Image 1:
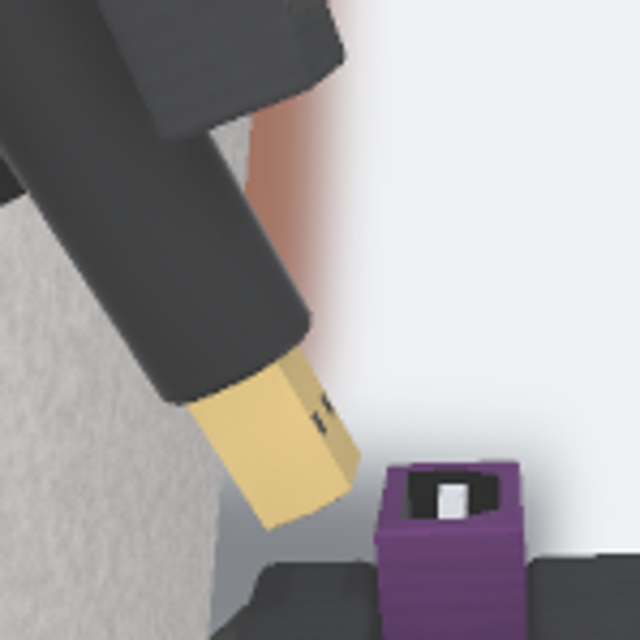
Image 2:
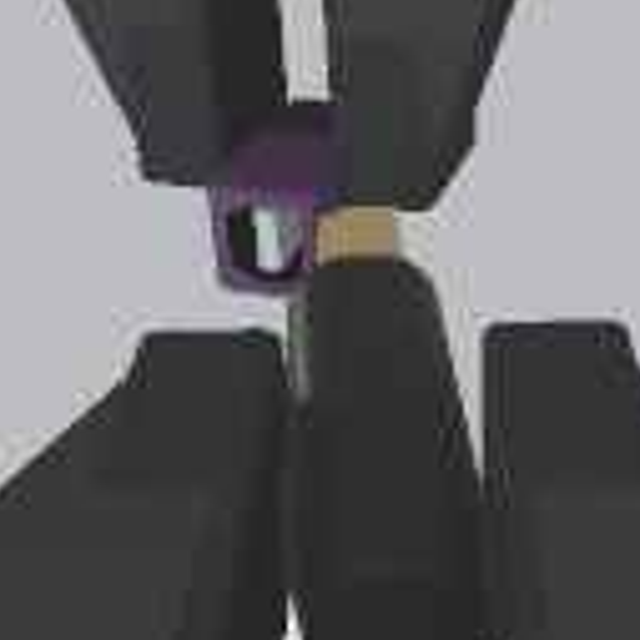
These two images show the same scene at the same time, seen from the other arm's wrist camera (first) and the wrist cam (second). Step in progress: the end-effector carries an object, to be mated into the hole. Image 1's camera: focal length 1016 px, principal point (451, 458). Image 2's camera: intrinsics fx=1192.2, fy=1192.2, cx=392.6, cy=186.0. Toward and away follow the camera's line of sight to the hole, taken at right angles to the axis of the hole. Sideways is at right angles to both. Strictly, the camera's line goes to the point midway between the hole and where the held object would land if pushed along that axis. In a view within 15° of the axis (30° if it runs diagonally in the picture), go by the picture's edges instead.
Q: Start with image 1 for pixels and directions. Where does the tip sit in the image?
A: (318, 490)

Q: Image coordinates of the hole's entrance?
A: (451, 492)

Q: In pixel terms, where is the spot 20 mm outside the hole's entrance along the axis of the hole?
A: (437, 251)

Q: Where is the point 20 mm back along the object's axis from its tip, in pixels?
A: (183, 267)

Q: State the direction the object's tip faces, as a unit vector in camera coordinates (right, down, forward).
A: [0.43, 0.81, 0.39]

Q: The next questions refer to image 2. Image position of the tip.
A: (356, 244)

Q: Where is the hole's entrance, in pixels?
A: (263, 245)

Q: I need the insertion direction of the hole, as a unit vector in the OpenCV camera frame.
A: [0.31, -0.43, 0.85]

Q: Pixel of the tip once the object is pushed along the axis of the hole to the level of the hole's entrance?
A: (362, 235)

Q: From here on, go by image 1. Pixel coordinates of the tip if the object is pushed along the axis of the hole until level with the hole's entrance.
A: (320, 510)

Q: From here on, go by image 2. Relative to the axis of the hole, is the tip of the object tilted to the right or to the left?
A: left

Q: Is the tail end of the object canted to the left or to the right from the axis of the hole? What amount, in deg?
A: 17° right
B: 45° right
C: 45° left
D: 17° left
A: A

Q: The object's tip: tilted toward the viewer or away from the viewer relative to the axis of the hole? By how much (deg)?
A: 15° away

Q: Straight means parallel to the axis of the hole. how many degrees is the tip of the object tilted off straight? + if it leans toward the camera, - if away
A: -15°

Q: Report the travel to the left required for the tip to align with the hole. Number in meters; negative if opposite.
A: 0.0069

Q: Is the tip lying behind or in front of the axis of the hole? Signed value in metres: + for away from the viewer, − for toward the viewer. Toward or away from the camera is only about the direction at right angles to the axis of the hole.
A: -0.0083

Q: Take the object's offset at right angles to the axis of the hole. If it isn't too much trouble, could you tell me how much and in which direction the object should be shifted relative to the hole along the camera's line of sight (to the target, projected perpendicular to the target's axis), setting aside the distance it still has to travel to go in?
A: 8.3 mm away from the camera

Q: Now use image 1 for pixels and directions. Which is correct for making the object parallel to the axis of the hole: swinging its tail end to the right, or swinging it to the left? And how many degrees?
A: 23° right

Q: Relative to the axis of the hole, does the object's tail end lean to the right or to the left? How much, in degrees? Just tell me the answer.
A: 23° left
